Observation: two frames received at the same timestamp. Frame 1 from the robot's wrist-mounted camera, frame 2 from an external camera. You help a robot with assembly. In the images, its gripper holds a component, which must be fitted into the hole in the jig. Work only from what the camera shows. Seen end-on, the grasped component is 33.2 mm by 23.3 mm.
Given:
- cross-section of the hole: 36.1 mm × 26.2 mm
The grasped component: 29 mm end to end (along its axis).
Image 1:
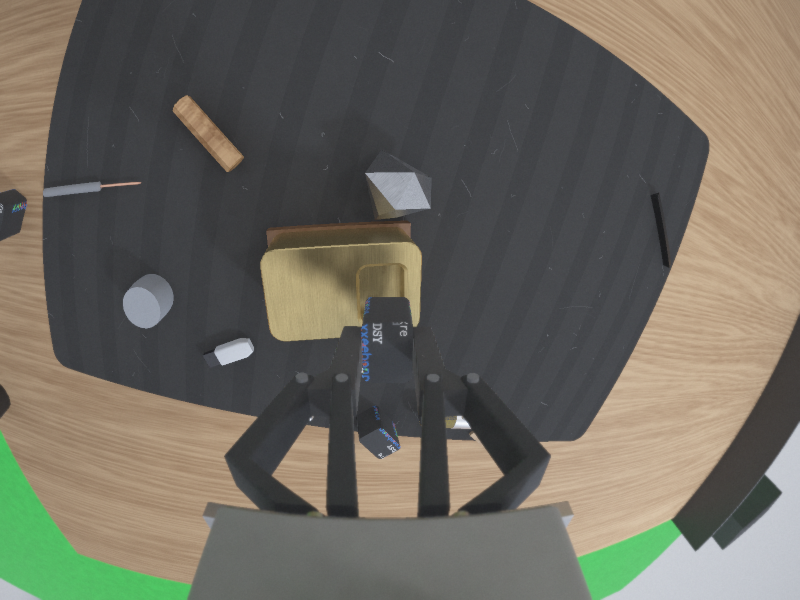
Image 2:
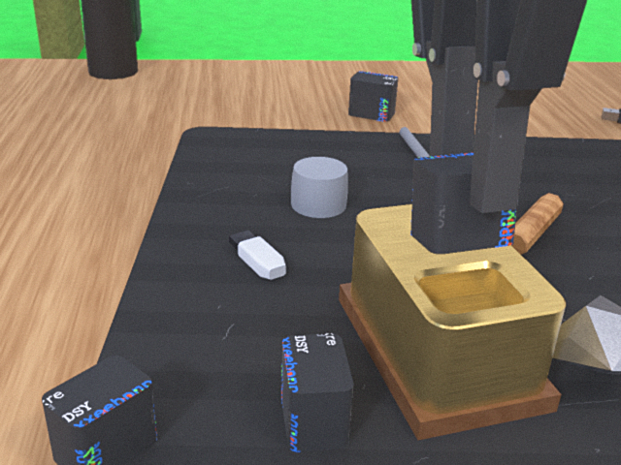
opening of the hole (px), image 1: (382, 296)
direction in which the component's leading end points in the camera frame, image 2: [0.01, 0.93, 0.37]
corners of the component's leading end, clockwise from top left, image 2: (407, 232), (486, 222), (517, 244), (433, 255)
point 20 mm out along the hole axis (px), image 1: (388, 311)
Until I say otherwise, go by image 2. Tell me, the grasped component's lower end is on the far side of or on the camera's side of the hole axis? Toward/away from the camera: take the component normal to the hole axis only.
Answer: camera's side
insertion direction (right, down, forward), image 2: [-0.04, 0.86, 0.50]
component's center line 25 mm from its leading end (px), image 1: (387, 349)
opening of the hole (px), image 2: (471, 286)
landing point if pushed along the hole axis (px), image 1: (381, 308)
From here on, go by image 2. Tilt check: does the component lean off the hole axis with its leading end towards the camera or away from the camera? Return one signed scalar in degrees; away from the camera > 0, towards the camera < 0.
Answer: -8
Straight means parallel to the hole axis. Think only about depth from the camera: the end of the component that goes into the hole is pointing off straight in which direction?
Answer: Toward the camera
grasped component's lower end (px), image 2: (461, 238)
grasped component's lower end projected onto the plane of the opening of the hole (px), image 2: (453, 287)
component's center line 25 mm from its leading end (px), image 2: (466, 173)
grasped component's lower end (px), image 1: (387, 325)
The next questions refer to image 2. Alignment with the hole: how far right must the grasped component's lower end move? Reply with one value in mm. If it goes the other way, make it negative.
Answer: 6.6
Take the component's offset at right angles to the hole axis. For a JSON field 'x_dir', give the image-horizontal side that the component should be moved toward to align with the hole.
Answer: right
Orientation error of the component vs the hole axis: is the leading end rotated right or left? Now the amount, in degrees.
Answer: right, 5°
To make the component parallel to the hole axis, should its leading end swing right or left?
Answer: left
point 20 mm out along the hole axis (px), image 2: (479, 241)
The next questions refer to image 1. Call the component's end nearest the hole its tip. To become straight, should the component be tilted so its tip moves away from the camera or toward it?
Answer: It should be tilted so its tip moves toward the camera.
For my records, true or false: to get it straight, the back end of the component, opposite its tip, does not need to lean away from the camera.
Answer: False
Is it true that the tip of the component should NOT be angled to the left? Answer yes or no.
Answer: no
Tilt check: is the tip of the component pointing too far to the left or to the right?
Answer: right
